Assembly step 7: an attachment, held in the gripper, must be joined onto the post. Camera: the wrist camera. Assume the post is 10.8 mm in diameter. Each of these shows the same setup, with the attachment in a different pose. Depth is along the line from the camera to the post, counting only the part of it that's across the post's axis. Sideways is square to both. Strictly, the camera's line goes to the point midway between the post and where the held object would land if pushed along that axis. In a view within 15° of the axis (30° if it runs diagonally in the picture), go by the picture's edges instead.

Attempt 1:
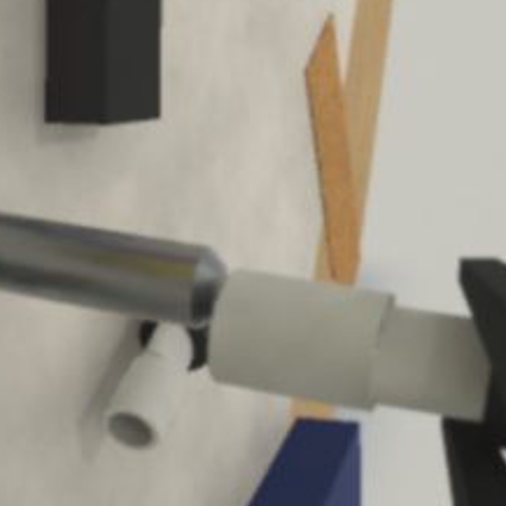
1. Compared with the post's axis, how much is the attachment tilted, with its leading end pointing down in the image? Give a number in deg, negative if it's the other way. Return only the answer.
-1
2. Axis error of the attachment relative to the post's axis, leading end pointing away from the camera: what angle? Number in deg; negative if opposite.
0
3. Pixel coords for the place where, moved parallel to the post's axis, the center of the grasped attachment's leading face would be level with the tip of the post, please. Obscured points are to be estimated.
(214, 322)

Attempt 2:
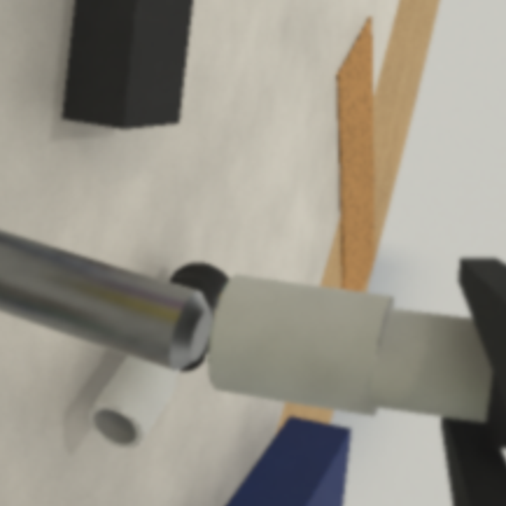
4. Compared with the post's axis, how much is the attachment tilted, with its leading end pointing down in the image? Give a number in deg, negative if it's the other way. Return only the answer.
7
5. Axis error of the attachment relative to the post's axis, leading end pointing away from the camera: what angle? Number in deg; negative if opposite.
0
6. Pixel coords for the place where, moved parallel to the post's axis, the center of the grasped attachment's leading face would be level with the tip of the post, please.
(203, 325)

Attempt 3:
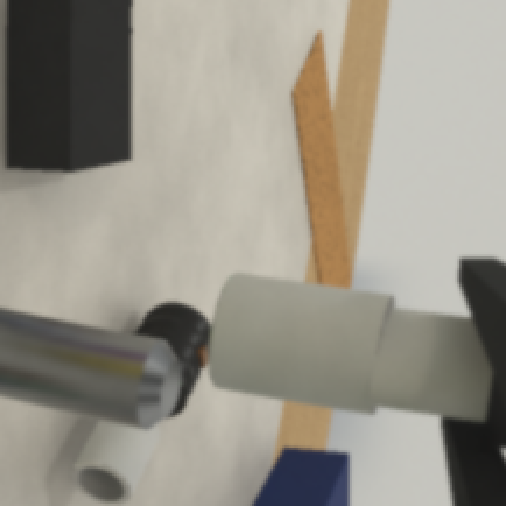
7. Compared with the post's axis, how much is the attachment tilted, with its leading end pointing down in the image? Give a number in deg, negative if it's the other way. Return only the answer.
0
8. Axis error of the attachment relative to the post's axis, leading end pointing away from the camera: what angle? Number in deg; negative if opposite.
0
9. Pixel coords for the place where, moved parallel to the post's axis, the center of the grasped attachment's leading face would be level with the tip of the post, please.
(211, 327)

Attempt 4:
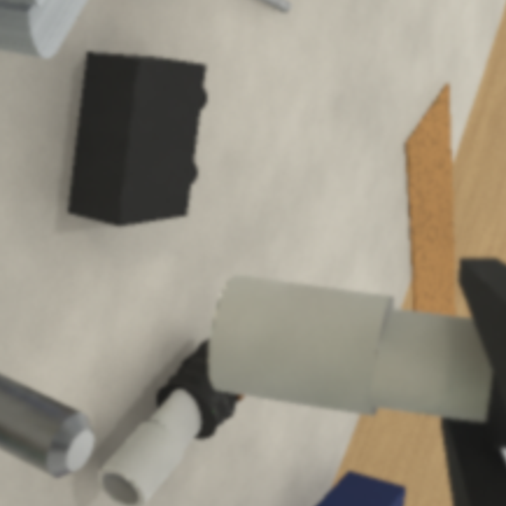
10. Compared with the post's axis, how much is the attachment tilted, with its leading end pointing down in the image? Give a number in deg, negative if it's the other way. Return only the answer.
11
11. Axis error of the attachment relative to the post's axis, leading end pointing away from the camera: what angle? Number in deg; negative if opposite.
-7
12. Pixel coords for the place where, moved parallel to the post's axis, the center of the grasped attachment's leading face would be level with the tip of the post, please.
(87, 278)

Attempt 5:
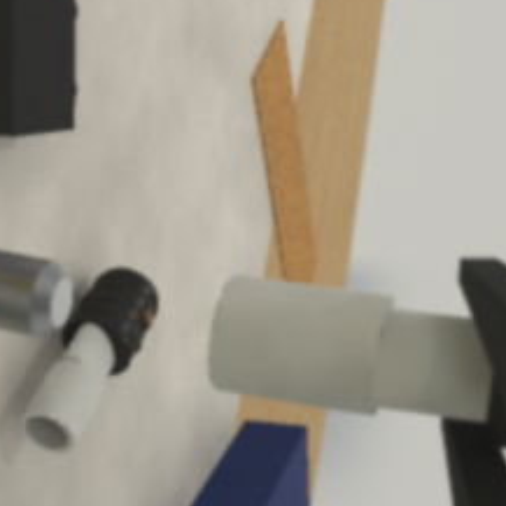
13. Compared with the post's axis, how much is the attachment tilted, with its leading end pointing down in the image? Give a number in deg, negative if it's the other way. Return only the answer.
0
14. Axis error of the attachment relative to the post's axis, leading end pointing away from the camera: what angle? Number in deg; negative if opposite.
0
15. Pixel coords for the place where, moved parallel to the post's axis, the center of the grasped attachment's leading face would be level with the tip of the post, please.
(62, 302)

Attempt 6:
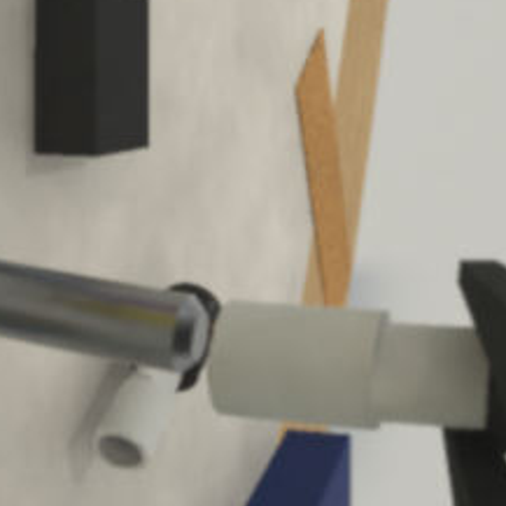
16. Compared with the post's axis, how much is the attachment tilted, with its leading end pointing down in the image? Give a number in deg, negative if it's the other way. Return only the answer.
4
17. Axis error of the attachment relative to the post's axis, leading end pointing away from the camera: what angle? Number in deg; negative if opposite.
2
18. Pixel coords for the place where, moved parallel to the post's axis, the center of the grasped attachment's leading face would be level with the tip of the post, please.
(191, 350)

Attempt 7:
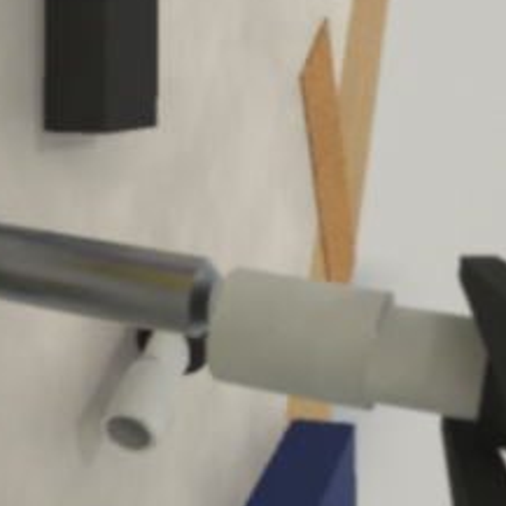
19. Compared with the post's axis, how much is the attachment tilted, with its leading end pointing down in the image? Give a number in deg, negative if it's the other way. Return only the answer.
-2
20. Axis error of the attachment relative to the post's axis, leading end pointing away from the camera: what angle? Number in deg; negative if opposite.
3
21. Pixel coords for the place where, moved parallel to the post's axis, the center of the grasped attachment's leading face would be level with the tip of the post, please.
(207, 320)

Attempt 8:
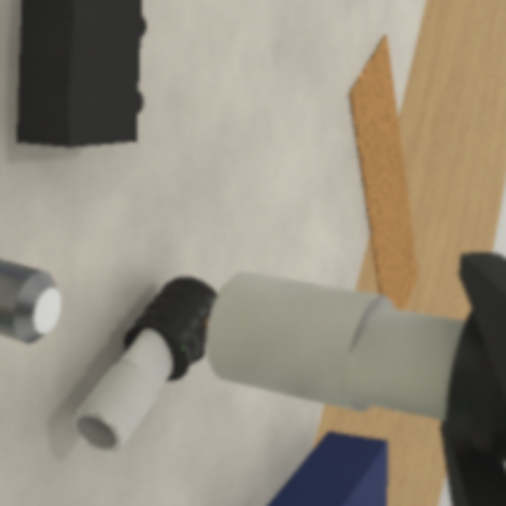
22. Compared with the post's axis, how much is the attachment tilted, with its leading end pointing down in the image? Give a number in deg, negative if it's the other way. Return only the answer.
1
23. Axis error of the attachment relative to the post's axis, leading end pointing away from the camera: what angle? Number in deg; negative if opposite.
7
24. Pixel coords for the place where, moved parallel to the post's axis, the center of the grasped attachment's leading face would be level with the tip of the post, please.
(66, 283)
